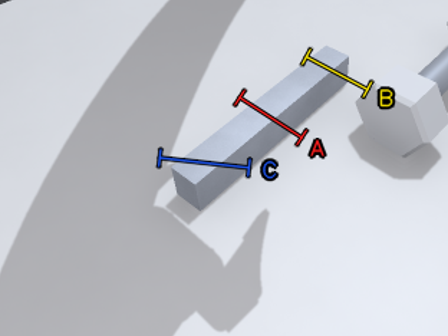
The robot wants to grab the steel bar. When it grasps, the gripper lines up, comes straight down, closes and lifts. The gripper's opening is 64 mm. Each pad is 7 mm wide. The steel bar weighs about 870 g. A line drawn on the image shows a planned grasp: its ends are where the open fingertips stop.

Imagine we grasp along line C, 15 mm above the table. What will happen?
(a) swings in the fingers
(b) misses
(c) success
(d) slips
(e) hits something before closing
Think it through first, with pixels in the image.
Open fingertips: [159, 157] and [248, 167]
Way in: clear.
The fingers overlap it by 13 mm from their tips.
Width at the pads: 31 mm
Once gripped, the pads press on it about 30° from head-on.
Weight: about 870 g
Center of mass: [269, 119], 57 mm horizontally from the middle of where it's gripped
That's more twist than the pads can resist.
Answer: a
